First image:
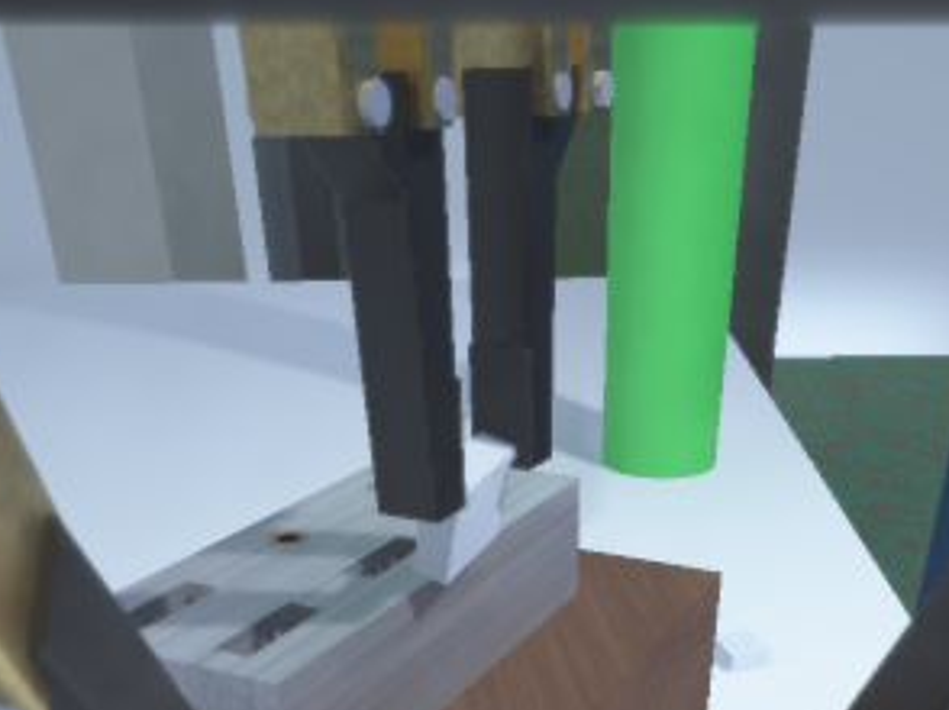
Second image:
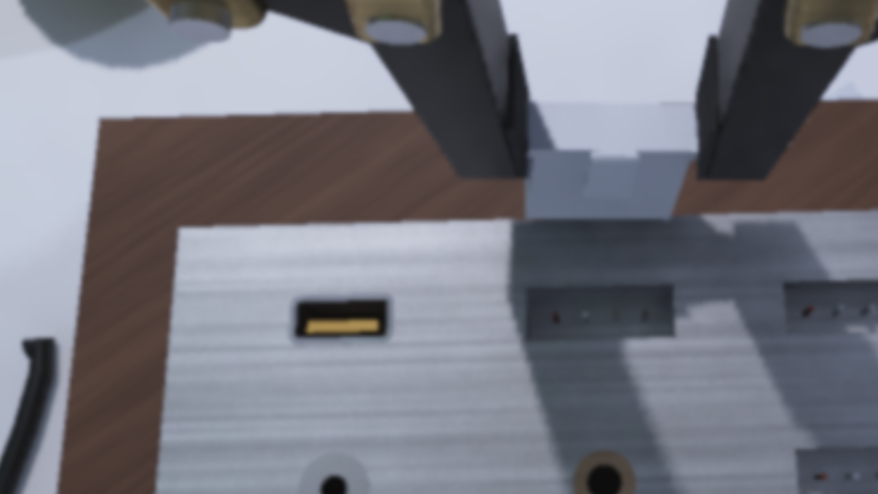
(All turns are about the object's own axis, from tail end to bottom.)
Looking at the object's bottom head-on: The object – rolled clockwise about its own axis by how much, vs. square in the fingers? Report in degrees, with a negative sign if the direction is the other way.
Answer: 4
